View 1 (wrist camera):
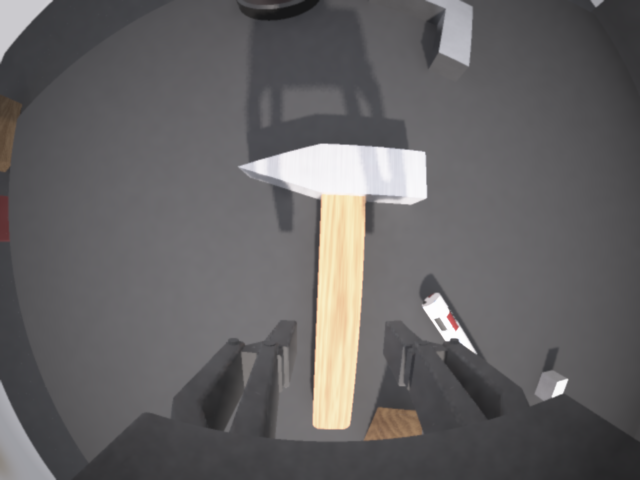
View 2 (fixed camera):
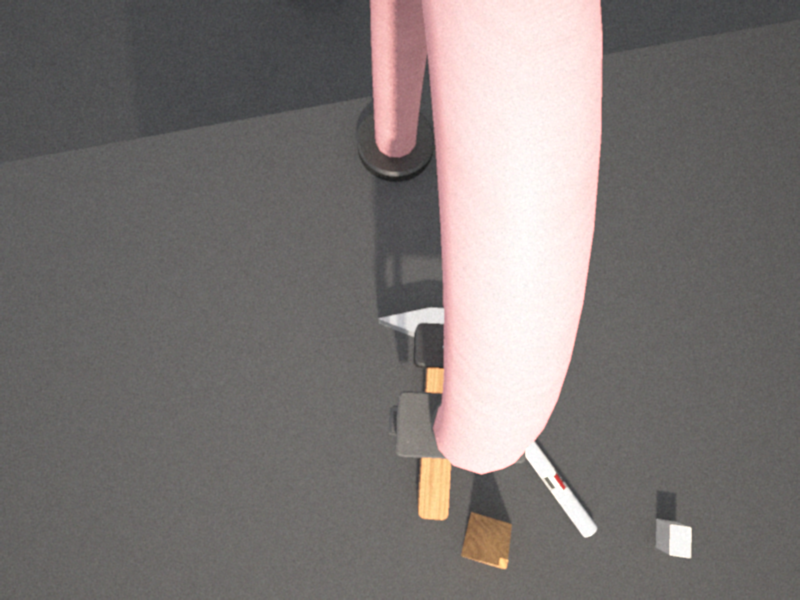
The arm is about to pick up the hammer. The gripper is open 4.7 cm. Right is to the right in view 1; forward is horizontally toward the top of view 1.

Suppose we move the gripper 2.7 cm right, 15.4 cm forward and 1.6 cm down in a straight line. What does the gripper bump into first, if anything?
Nothing
